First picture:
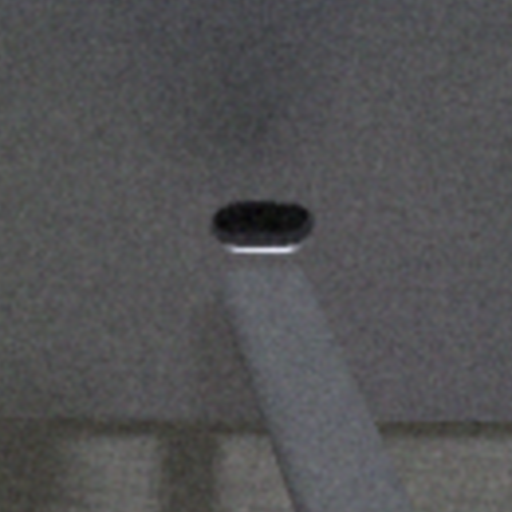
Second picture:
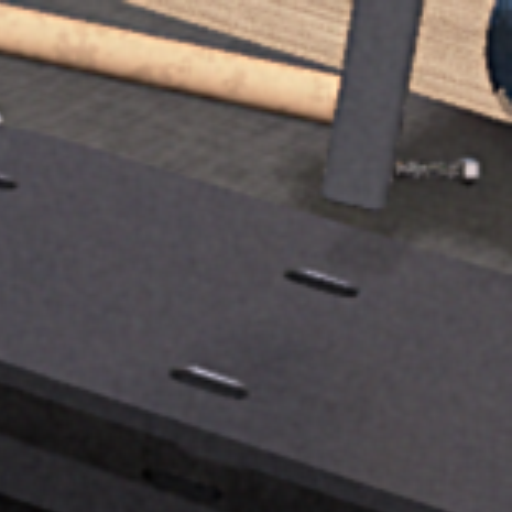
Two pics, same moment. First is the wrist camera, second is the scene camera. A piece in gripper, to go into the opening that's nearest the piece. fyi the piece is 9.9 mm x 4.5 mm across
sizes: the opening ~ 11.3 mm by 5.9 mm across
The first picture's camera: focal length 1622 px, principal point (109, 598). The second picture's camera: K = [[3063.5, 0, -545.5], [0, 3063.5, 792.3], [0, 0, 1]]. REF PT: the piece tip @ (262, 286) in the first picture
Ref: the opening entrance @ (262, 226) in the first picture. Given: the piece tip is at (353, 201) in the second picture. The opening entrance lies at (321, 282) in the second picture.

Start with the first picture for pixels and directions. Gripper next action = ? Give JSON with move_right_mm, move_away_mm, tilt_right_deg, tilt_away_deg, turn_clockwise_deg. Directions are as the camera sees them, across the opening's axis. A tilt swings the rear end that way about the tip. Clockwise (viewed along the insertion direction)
{"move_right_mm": 1.1, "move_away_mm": 2.1, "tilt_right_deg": -6, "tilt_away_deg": 7, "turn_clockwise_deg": 0}
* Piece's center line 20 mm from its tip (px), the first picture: (301, 383)
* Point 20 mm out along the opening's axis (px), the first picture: (282, 336)
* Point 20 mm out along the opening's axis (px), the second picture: (358, 155)
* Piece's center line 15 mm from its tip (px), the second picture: (370, 106)
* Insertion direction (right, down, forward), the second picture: [-0.12, 0.84, 0.53]
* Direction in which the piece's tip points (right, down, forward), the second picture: [0.02, 0.80, 0.60]
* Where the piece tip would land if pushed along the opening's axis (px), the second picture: (328, 289)
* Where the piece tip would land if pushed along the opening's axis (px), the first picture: (249, 213)
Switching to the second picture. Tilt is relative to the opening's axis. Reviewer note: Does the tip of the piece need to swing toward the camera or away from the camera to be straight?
The tip needs to swing 8° toward the camera.
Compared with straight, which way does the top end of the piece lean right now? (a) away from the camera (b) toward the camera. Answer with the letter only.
b
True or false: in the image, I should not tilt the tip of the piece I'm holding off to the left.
False
